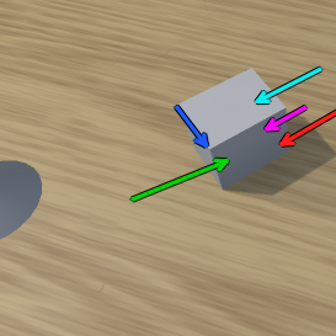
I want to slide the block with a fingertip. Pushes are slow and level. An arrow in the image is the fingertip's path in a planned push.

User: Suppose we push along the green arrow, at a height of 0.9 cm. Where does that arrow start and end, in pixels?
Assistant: From (132, 199) to (226, 161)

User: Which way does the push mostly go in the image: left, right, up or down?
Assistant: right

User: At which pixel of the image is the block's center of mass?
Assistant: (237, 129)

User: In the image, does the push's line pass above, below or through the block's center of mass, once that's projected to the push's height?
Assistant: Below it

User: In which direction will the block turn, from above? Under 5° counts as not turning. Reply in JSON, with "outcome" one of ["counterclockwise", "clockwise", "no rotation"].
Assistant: {"outcome": "counterclockwise"}
